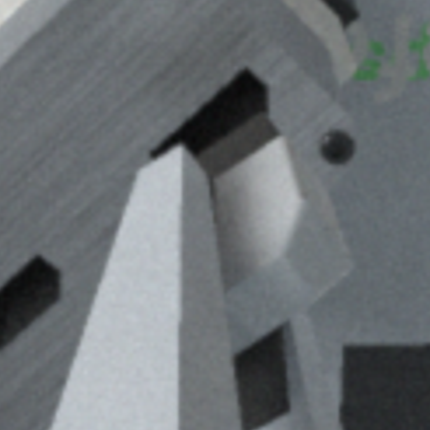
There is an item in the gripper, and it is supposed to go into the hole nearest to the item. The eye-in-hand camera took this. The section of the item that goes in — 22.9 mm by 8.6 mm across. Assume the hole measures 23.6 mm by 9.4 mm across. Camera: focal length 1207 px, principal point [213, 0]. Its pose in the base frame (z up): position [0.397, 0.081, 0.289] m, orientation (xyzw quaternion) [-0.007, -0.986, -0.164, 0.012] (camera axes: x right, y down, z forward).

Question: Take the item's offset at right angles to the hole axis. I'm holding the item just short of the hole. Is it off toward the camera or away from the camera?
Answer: It's off toward the camera.

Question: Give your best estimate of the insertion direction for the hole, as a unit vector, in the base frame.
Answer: [0.00, 0.00, -1.00]

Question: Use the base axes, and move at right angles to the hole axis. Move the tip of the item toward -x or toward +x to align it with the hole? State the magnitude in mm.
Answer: 0 mm

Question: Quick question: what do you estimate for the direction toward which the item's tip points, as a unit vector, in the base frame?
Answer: [0.02, 0.09, -1.00]

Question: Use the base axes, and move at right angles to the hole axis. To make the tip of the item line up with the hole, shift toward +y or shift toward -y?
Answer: +y

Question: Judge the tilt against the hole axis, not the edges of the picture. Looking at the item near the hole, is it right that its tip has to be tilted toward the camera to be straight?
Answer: Yes

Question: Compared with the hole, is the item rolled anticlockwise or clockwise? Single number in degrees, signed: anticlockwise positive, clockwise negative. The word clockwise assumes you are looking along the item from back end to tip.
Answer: -9
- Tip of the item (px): [219, 172]
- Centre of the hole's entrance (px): [215, 127]
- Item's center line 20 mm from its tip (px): [226, 226]
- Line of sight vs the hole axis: 25°
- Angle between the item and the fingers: 10°
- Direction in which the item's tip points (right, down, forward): [-0.05, -0.24, 0.97]
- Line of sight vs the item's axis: 22°
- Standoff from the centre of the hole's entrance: 21 mm
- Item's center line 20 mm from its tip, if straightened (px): [223, 237]
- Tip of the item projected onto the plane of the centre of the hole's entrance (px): [215, 117]
